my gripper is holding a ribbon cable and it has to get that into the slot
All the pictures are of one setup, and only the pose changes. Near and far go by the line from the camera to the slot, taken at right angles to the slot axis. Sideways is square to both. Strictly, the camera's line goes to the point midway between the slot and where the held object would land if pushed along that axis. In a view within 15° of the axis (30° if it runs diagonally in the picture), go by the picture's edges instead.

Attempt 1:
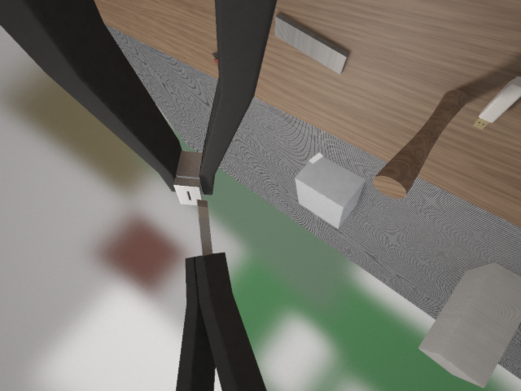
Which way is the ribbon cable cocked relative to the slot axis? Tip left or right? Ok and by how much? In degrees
left, 15 deg

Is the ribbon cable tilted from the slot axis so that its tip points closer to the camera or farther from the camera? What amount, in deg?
closer, 15 deg

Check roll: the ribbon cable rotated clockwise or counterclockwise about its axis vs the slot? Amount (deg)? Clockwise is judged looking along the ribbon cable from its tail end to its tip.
counterclockwise, 29 deg

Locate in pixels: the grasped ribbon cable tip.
(202, 200)

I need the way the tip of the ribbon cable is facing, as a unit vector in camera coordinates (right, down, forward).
[-0.13, -0.98, 0.14]

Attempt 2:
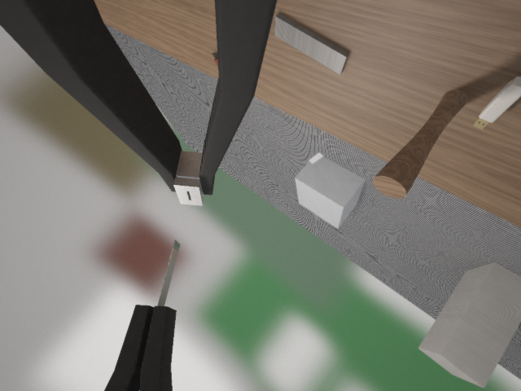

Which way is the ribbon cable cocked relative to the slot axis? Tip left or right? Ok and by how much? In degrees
right, 3 deg

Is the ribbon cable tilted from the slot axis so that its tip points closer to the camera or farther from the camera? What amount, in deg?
closer, 6 deg

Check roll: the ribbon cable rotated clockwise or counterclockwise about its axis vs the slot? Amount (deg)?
counterclockwise, 2 deg

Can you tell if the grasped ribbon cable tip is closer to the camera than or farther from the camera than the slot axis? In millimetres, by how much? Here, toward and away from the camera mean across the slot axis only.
closer, 5 mm

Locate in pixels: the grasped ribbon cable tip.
(177, 242)

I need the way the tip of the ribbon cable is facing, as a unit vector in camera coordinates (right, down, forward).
[0.14, -0.92, 0.37]

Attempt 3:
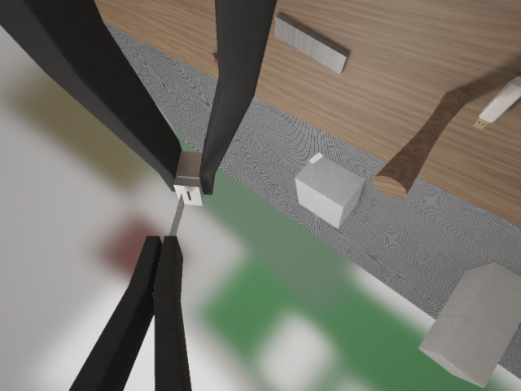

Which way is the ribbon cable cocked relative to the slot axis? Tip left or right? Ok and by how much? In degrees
right, 3 deg

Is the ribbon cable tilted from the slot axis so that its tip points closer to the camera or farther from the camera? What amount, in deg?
farther, 9 deg

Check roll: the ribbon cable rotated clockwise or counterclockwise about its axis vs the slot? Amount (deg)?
counterclockwise, 2 deg

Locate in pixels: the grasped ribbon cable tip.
(182, 199)

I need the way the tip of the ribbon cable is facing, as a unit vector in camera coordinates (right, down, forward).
[0.05, -0.80, 0.60]

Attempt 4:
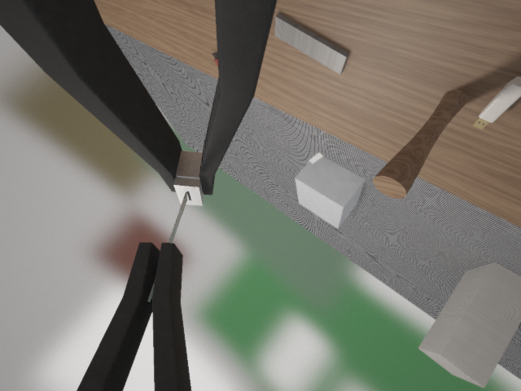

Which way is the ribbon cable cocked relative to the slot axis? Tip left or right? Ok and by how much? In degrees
right, 7 deg

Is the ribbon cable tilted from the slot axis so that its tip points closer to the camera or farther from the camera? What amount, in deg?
closer, 3 deg

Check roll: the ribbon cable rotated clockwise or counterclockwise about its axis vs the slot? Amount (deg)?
clockwise, 7 deg

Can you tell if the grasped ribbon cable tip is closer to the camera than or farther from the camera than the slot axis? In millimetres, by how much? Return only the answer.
closer, 6 mm

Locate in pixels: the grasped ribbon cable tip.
(186, 196)

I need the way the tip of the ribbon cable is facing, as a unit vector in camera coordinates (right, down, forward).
[0.18, -0.88, 0.44]

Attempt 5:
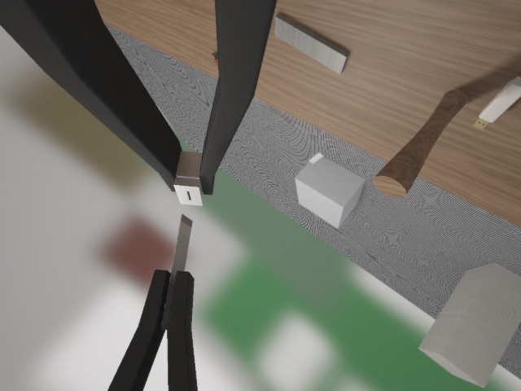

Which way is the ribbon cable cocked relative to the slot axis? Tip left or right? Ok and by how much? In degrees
left, 1 deg

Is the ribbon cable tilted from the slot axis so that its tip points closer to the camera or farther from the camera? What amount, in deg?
closer, 1 deg

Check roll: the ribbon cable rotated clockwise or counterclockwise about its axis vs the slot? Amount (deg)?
counterclockwise, 25 deg

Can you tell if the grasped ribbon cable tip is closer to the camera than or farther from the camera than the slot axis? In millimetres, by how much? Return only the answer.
closer, 1 mm

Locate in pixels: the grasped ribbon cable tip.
(187, 217)

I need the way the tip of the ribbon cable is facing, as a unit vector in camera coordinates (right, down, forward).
[0.04, -0.90, 0.43]

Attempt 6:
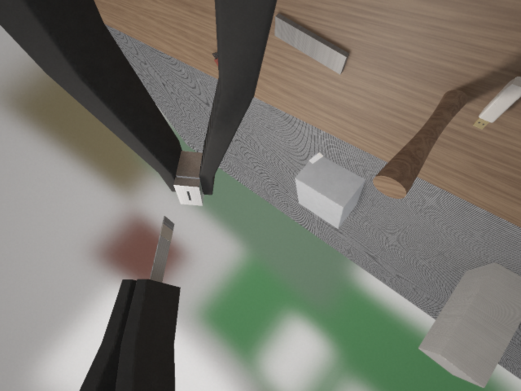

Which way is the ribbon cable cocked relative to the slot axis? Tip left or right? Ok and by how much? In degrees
0 deg

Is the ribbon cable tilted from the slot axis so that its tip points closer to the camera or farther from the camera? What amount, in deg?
0 deg

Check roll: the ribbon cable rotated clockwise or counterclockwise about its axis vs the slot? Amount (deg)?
counterclockwise, 16 deg

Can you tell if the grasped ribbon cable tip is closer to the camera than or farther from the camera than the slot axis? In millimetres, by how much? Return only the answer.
closer, 10 mm

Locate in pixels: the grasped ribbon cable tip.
(169, 220)

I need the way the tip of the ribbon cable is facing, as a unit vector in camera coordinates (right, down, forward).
[0.05, -0.89, 0.45]

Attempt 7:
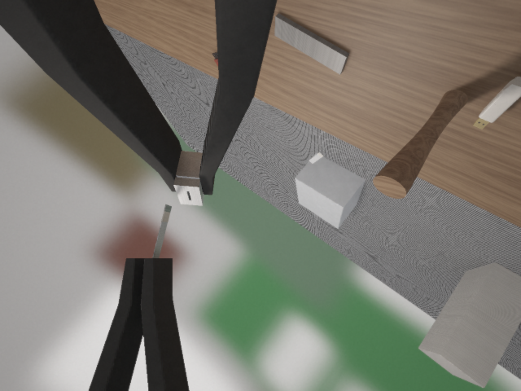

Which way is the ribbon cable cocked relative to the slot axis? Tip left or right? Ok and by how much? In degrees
right, 2 deg

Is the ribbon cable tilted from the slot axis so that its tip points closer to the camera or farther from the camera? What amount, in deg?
closer, 22 deg

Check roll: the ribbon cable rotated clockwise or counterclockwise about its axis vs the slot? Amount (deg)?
counterclockwise, 2 deg

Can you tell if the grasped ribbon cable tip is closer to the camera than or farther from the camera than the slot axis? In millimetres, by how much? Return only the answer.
farther, 9 mm

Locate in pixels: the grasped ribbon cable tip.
(168, 205)

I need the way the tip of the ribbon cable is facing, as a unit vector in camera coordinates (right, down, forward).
[0.20, -0.97, 0.11]

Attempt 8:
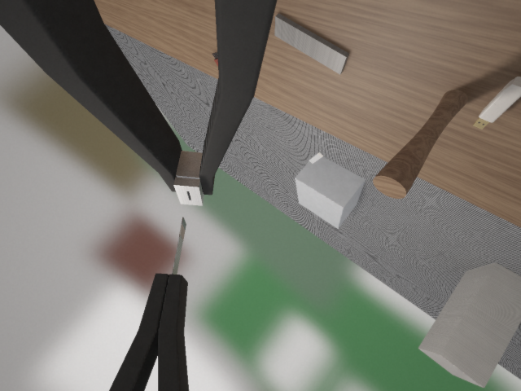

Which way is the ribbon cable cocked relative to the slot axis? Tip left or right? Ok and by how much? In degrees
0 deg

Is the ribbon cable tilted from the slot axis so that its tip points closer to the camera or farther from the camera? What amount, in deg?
0 deg

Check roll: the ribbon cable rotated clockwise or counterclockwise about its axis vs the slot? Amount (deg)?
0 deg

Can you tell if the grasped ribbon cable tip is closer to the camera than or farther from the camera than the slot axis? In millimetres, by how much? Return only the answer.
0 mm

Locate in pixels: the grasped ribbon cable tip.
(184, 220)

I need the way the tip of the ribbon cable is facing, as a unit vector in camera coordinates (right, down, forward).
[0.05, -0.89, 0.45]
